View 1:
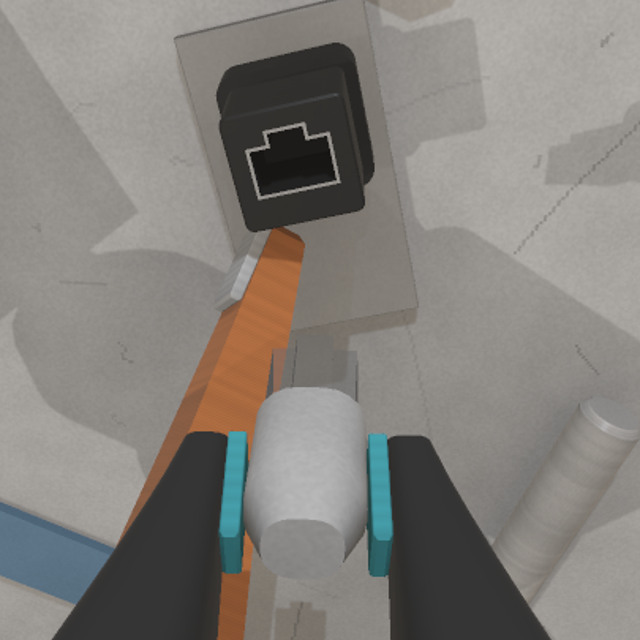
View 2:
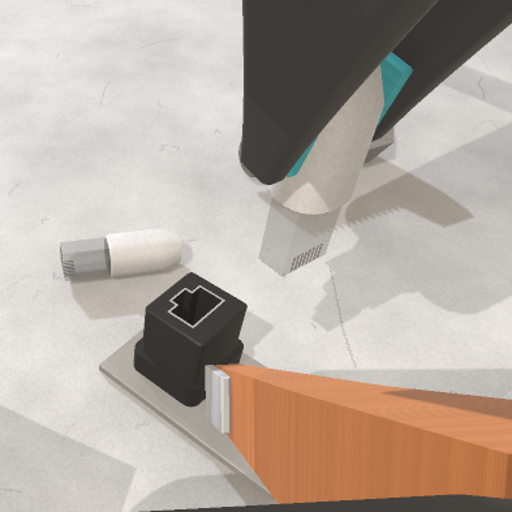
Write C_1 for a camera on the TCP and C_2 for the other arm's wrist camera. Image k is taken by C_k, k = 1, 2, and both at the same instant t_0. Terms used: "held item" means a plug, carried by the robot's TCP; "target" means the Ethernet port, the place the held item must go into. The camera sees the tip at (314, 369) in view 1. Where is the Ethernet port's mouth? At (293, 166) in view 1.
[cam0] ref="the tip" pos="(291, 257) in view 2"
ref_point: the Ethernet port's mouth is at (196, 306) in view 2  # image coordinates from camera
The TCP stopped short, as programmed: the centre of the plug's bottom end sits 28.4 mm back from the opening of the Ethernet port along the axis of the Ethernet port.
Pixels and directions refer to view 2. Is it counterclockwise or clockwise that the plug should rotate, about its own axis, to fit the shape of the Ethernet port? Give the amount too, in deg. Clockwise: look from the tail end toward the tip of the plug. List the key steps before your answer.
Across its tip, its midline runs from (275, 245) to (307, 269)
Matched to the Ethernet port, that would run from (272, 247) to (311, 266)
So it's rolled about 13° clockwise
So: Counterclockwise, 13°
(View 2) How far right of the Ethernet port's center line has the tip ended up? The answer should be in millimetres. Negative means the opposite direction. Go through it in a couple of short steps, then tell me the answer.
Tip at (291, 257), Ethernet port at (196, 306)
Gap along the axis ≈ 28.4 mm
Pushed straight in, it lands at (261, 347)
Its miss has a component of 73.0 px right
Scale that way ≈ 4.19 px/mm
Offset = 73.0 / 4.19 = 17.4 mm
So: +17.4
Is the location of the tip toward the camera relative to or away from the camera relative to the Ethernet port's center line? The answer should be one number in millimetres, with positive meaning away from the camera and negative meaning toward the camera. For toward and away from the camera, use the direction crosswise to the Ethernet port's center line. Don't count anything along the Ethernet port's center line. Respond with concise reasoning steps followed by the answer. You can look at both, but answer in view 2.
View 2: tip at (291, 257), Ethernet port at (196, 306)
View 1: tip at (314, 369), Ethernet port at (293, 166)
Let g be the gap along the axis, d the offset away from view 2's camera, and s the offset to the right in view 2
s ≈ 17.4 mm
In view 2 it looks 12.7 mm out along the axis: 0.7 g + 0.71 d - 0.06 s = 12.7
In view 1 it looks 26.9 mm out along the axis: 0.33 g - 0.67 d + 0.67 s = 26.9
Solving: g = 28.5 mm, d = -8.7 mm
So: -8.7
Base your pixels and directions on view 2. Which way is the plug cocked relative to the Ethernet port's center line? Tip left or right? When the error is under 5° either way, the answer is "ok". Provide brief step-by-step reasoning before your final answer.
Tip at (291, 257)
20 mm back along its center line: (316, 169)
If it were straight, that would be at (320, 170)
The difference has a component of 3.9 px left
At about 6.03 px/mm, that's 3.9 / 6.03 = 0.6 mm
Its tail end leans asin(0.6 / 20) = 2° that way, so its tip points right
So: ok
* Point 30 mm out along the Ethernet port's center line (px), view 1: (284, 246)
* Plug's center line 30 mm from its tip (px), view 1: (305, 500)
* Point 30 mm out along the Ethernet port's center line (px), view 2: (214, 209)
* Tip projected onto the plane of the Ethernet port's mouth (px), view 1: (318, 280)
